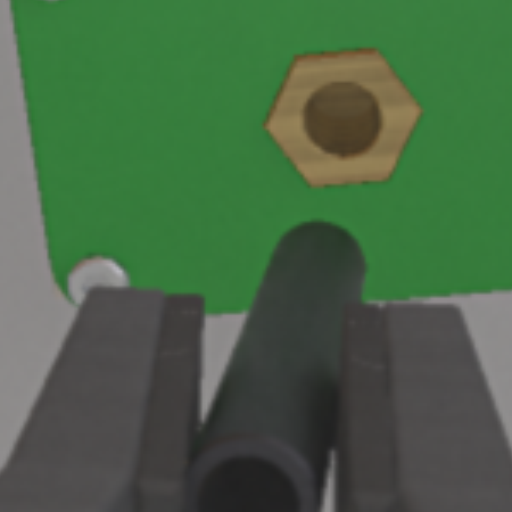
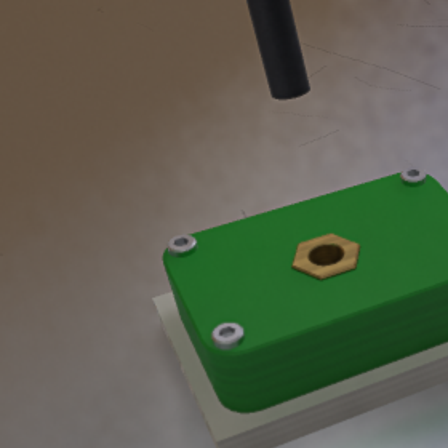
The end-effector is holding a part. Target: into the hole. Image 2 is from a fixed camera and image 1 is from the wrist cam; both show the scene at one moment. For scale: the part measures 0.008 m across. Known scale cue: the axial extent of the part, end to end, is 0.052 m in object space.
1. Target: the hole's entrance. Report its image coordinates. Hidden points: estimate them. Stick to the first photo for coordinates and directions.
(342, 120)
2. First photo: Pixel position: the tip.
(318, 267)
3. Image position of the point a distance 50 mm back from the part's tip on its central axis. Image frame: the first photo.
(251, 495)
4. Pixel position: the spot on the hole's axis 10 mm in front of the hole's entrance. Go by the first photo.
(341, 151)
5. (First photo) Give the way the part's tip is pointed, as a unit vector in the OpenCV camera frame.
[0.12, -0.08, 0.99]
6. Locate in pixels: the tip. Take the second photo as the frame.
(290, 91)
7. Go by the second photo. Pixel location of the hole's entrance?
(325, 254)
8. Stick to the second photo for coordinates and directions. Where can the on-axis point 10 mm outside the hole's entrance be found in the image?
(320, 219)
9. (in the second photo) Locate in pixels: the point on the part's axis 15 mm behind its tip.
(272, 16)
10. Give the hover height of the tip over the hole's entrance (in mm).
41.4 mm
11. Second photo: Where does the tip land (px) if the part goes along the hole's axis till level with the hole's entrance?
(318, 254)
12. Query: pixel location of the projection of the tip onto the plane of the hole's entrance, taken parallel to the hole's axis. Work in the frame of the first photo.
(326, 113)
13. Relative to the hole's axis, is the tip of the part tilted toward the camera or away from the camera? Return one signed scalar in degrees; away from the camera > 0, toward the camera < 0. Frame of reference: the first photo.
8
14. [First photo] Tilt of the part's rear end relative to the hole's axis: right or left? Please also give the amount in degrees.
Left, 3°
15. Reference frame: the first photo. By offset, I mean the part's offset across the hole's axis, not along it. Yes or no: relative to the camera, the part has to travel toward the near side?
No
